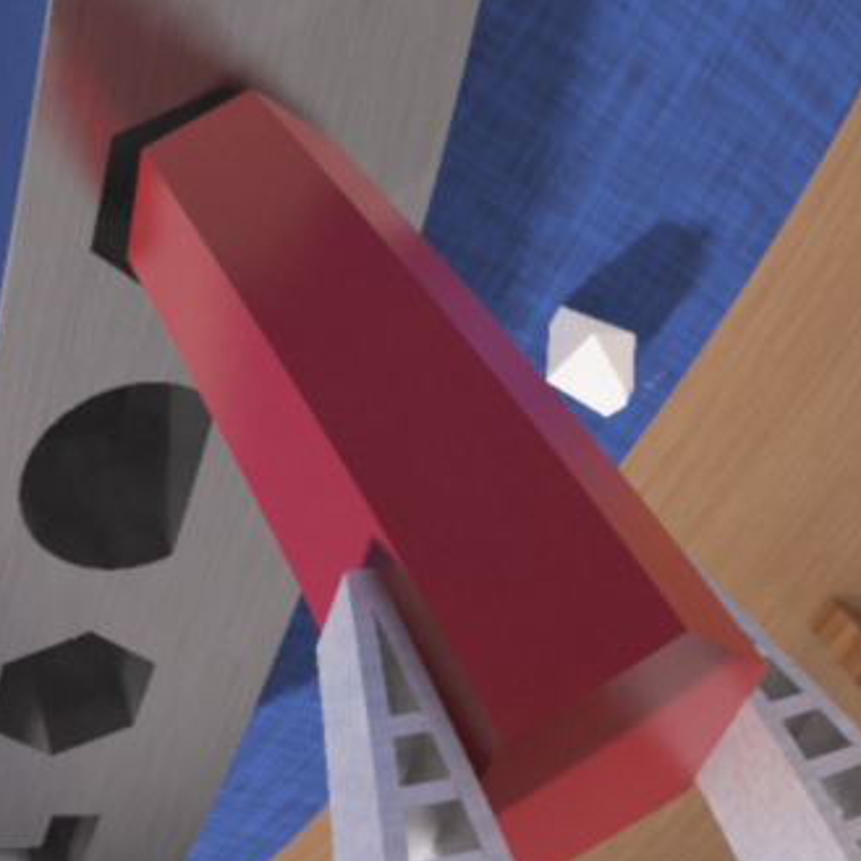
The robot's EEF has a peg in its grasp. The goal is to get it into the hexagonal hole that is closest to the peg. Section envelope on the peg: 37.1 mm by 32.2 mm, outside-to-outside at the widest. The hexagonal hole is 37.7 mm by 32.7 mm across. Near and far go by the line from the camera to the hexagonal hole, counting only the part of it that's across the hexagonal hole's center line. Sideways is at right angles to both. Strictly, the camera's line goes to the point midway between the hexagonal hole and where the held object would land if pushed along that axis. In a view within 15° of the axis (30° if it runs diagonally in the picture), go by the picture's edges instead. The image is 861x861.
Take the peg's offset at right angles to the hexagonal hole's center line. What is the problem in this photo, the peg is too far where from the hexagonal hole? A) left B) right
B

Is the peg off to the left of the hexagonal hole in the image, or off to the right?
It's off to the right.

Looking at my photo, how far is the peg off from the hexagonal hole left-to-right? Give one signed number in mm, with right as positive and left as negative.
+4.0 mm

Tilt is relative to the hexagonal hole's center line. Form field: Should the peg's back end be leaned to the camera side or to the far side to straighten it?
The back end should be leaned 5° to the camera side.

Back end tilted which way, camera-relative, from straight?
Away from the camera.

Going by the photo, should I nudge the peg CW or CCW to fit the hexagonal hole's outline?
Nudge it 5° CW.
